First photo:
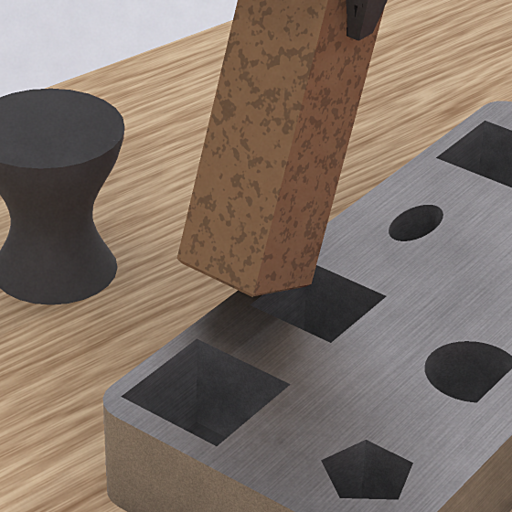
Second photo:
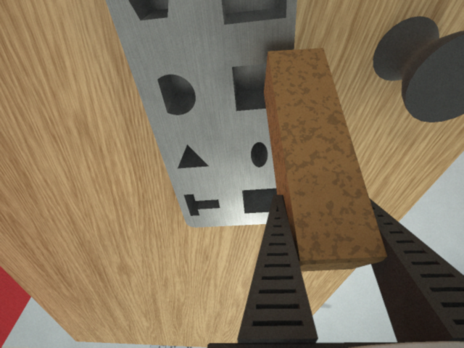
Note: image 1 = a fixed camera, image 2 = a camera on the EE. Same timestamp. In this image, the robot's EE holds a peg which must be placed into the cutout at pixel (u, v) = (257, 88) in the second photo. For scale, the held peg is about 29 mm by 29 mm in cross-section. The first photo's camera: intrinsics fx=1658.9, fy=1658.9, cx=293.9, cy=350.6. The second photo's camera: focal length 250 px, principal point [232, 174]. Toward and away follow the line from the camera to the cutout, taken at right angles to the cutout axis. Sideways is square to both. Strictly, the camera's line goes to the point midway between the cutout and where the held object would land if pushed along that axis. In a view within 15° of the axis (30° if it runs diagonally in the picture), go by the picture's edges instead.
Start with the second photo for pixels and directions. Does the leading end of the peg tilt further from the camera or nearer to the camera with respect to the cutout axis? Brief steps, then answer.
Leading end at [290, 70]
50 mm back along its center line: [305, 143]
If it were straight, that would be at [309, 112]
The difference has a component of 32.3 px further from the camera
At about 1.8 px/mm, that's 32.3 / 1.8 = 17.9 mm
Its back end leans asin(17.9 / 50) = 21° that way, so its leading end points nearer to the camera
=> nearer
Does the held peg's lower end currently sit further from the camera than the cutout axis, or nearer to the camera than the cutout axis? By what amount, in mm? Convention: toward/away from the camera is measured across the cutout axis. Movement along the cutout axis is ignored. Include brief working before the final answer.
The second photo: leading end at [290, 70], cutout at [257, 88]
The first photo: leading end at [243, 275], cutout at [318, 300]
Let g be the gap along the axis, d the offset away from the second photo's camera, and s the offset to the right in the second photo
s ≈ 21.7 mm
In the second photo it looks -5.7 mm out along the axis: 0.4 g + 0.91 d - 0.15 s = -5.7
In the first photo it looks 6.2 mm out along the axis: 0.81 g + 0.56 d + 0.17 s = 6.2
Solving: g = 7.1 mm, d = -5.8 mm
=> 5.8 mm nearer
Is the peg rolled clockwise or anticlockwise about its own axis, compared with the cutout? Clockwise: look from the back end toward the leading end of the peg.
clockwise
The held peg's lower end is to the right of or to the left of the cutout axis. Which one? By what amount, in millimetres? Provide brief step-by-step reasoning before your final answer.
Leading end at [290, 70], cutout at [257, 88]
Gap along the axis ≈ 7.1 mm
Pushed straight in, it lands at [288, 66]
Its miss has a component of 36.6 px to the right
Scale that way ≈ 1.68 px/mm
Offset = 36.6 / 1.68 = 21.8 mm
=> 21.8 mm right
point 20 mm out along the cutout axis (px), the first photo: [321, 244]
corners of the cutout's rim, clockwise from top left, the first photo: [249, 305], [307, 260], [386, 296], [330, 343]
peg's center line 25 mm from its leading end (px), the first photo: [263, 195]
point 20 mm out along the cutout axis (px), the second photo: [259, 102]
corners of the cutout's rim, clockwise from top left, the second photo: [231, 66], [281, 62], [279, 107], [236, 111]
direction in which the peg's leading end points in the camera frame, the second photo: [-0.04, -0.89, 0.45]
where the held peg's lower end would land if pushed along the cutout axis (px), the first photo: [243, 294]
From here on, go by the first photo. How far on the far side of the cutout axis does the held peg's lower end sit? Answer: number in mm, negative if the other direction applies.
1.4
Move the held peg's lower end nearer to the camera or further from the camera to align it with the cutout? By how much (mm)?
1.4 mm nearer
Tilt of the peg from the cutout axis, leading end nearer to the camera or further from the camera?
nearer
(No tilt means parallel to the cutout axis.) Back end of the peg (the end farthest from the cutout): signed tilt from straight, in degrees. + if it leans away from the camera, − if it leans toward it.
18°
